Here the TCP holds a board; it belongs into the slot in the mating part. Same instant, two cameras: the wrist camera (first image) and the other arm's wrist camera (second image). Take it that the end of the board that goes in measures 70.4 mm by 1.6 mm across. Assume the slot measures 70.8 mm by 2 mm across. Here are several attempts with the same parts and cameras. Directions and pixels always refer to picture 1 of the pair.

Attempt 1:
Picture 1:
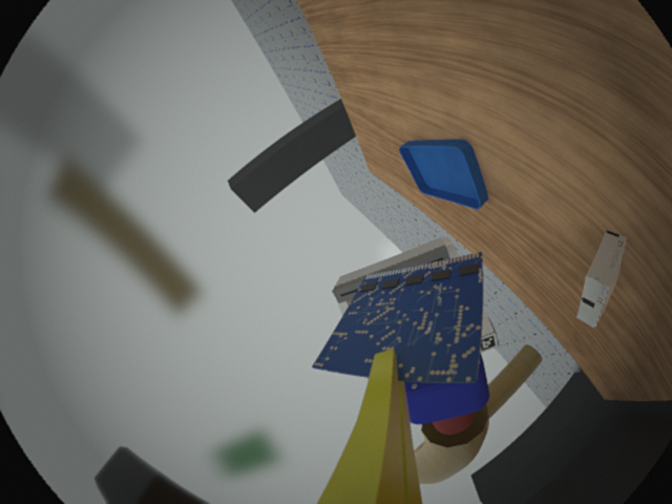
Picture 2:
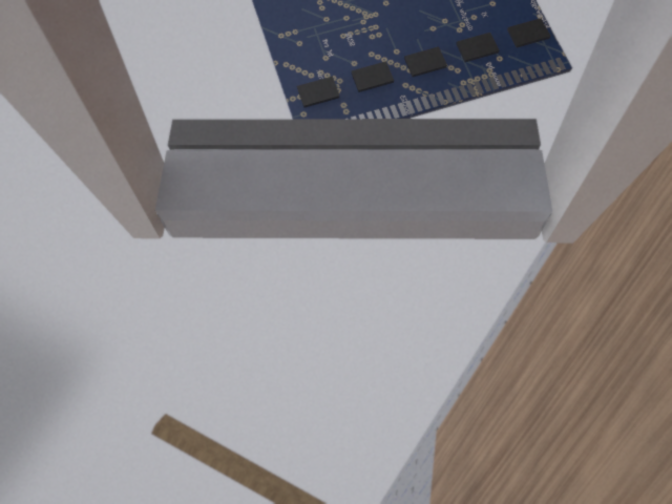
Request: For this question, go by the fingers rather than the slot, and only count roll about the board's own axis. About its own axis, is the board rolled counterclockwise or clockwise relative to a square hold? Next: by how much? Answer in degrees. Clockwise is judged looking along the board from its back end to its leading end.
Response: clockwise, 1 degree
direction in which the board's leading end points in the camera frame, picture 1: [0.43, -0.55, 0.72]
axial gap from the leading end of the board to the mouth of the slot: 13.4 mm

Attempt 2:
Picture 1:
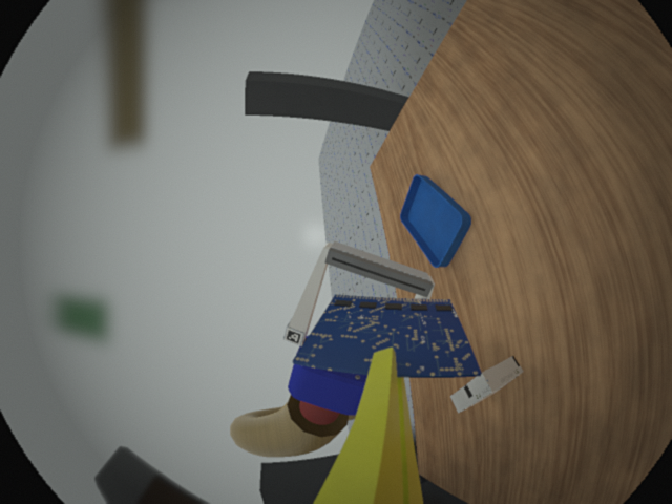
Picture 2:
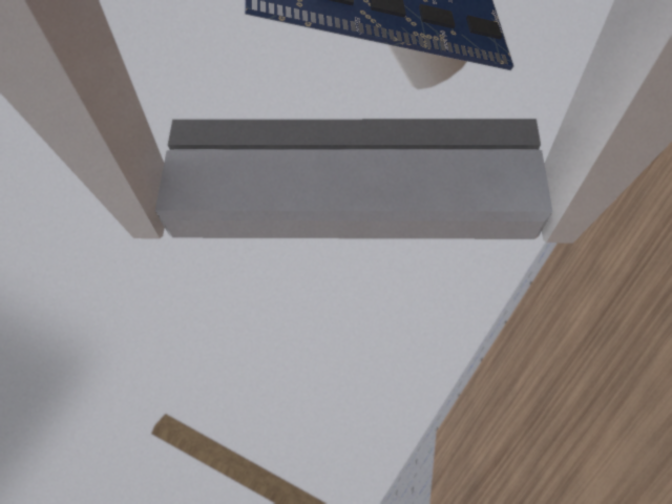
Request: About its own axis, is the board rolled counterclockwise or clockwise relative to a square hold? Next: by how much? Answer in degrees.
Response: clockwise, 25 degrees
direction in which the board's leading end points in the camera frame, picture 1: [0.21, -0.20, 0.96]
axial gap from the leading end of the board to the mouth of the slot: 27.5 mm

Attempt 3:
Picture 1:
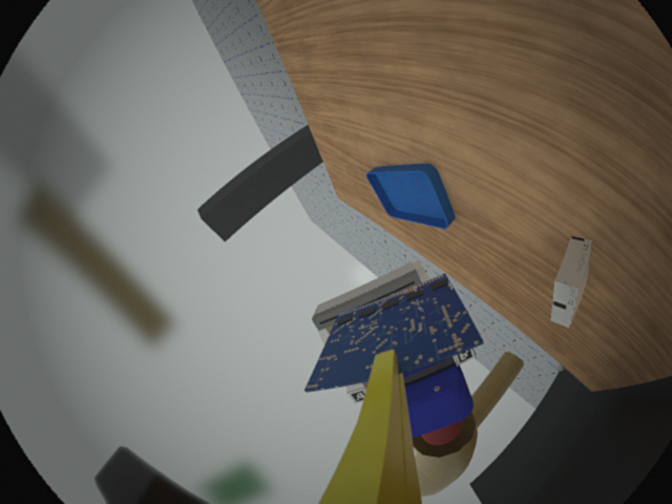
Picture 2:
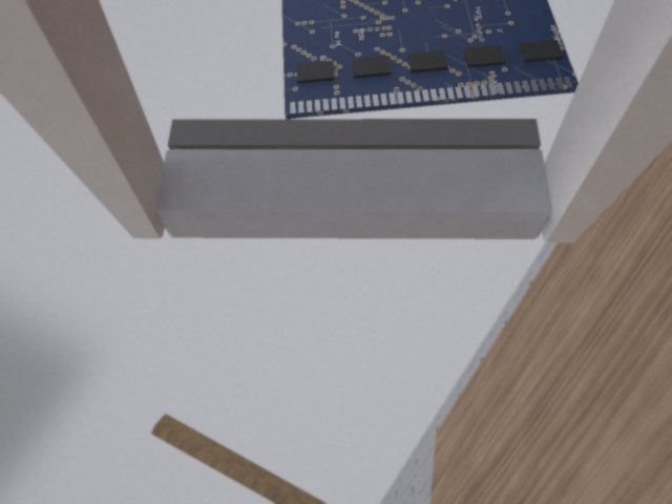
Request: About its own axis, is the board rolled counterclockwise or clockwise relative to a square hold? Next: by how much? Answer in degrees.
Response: 0 degrees
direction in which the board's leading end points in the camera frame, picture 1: [0.19, -0.22, 0.96]
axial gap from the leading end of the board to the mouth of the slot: 12.0 mm

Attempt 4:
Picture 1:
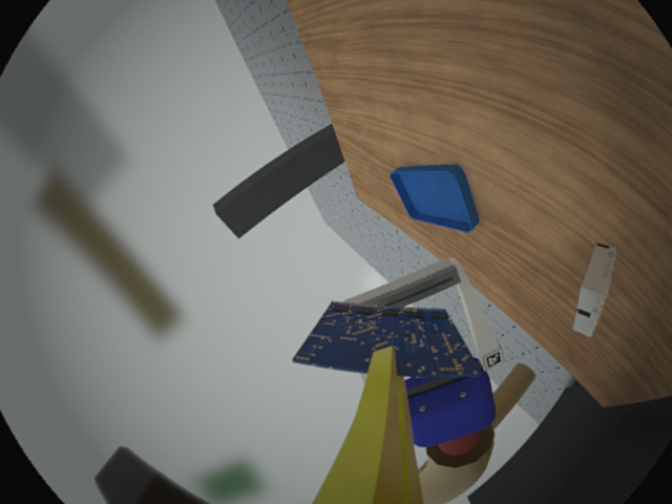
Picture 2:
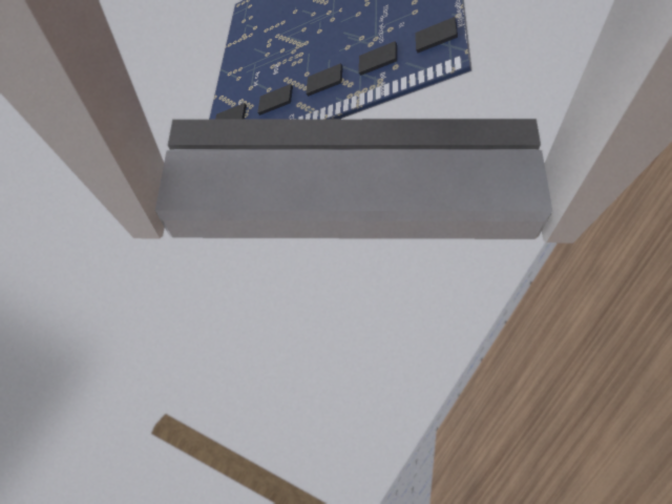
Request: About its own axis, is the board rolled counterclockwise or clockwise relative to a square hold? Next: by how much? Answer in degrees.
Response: clockwise, 28 degrees
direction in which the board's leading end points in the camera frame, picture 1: [0.18, -0.11, 0.98]
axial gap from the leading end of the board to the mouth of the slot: 2.8 mm

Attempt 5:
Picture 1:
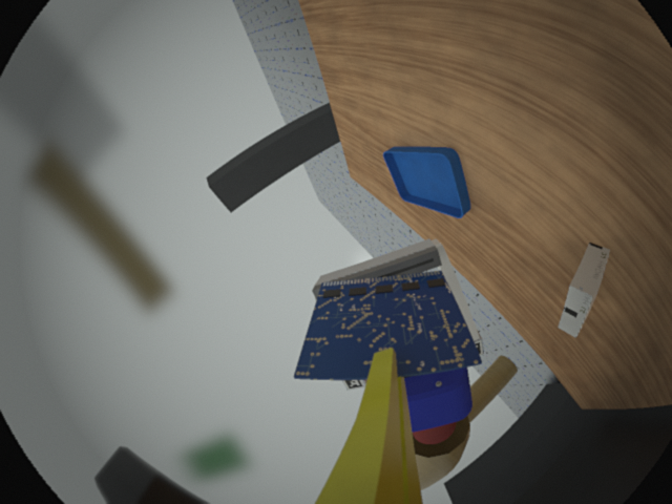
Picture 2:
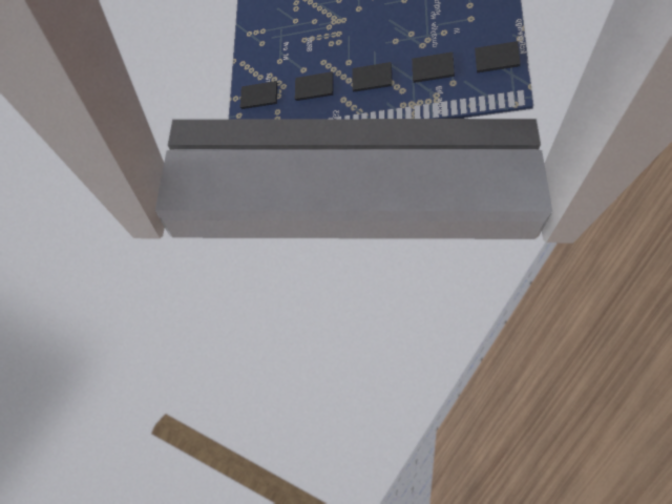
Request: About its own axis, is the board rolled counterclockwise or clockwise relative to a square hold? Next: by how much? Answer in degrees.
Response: clockwise, 19 degrees
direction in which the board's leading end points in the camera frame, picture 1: [0.09, -0.41, 0.91]
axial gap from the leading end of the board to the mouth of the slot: 1.2 mm

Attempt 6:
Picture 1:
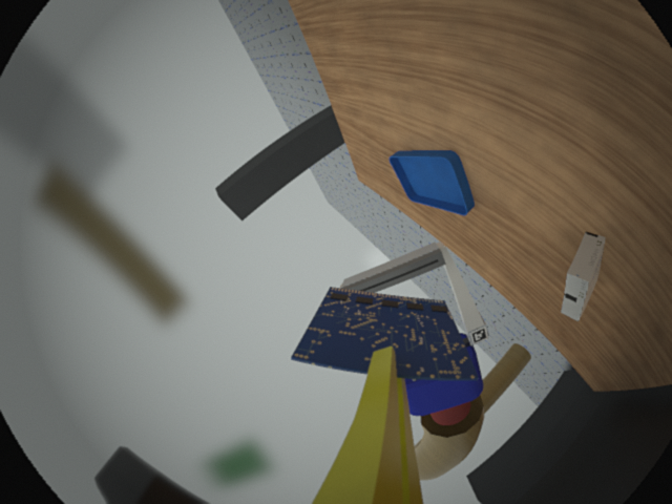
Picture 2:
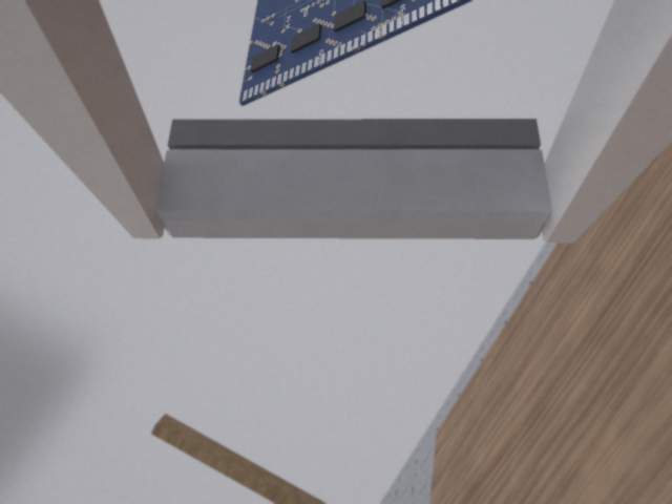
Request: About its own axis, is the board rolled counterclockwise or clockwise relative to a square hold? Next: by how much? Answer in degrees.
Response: clockwise, 31 degrees
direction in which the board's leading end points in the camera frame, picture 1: [0.17, -0.23, 0.96]
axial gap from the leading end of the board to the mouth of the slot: 27.0 mm
